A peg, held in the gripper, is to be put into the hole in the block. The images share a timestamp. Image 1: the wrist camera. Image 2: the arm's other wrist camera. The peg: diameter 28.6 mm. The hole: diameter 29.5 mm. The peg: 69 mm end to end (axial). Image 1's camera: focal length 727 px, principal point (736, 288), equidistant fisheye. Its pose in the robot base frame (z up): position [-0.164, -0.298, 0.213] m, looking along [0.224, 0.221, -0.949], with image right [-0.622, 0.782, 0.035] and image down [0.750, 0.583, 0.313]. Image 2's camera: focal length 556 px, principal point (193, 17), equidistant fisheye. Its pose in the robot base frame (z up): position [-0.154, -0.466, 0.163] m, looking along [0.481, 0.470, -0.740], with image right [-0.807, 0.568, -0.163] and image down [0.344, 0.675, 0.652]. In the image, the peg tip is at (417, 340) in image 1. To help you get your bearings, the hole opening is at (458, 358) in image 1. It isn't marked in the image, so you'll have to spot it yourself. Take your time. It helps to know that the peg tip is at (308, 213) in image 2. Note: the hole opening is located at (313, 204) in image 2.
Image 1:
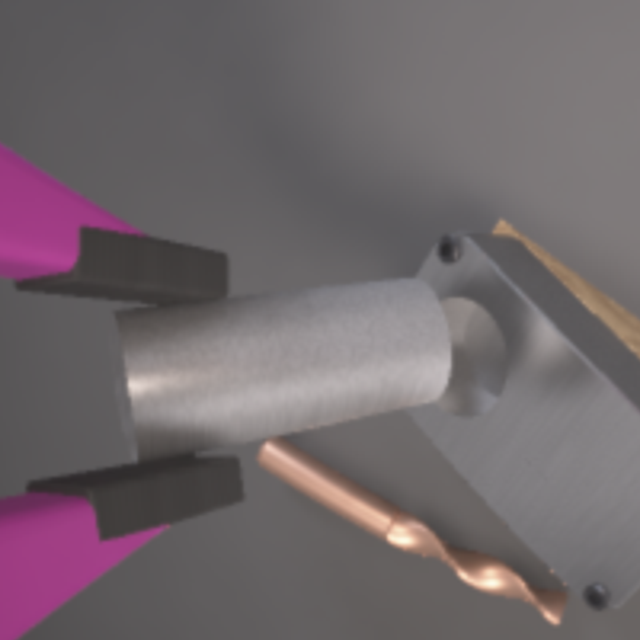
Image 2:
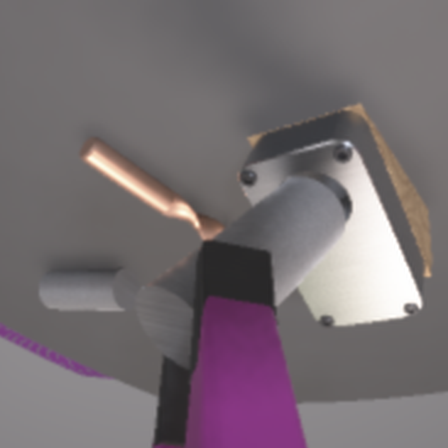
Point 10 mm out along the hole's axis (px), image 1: (432, 363)
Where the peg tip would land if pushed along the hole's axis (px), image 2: (316, 191)
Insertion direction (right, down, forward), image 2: [0.38, -0.33, 0.87]
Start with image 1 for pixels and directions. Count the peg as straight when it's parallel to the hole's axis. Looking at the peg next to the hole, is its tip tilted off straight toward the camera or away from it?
Its tip is tilted off toward the camera.
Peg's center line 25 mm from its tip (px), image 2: (268, 250)
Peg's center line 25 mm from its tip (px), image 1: (320, 356)
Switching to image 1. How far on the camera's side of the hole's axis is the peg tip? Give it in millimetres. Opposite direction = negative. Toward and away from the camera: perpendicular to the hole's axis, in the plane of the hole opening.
-0.5
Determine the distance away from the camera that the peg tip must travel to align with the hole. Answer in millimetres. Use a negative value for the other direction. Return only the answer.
-0.5
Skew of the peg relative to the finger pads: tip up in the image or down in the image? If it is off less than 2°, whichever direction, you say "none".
Up
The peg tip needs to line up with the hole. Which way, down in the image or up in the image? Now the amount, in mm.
6.0 mm down
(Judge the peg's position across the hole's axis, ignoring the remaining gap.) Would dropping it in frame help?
Yes
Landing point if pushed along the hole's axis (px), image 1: (452, 334)
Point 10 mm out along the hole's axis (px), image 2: (307, 220)
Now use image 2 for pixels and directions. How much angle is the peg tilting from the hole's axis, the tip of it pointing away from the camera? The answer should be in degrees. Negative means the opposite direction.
1
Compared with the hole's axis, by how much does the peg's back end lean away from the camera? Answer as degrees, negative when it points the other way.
-1
